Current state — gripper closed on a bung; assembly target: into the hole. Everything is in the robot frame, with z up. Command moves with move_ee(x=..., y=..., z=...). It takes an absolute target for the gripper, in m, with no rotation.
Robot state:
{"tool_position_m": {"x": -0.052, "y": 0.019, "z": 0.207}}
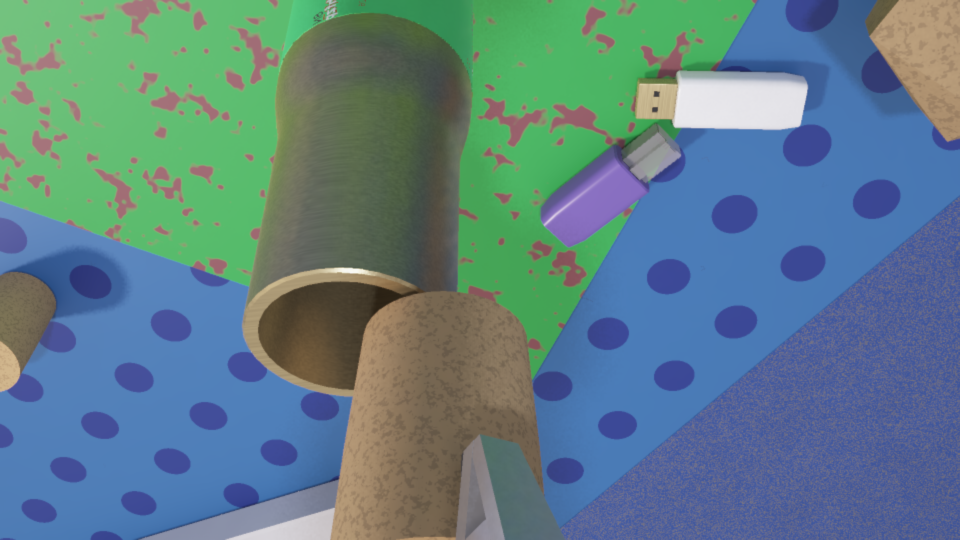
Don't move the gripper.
move_ee(x=-0.052, y=0.019, z=0.207)
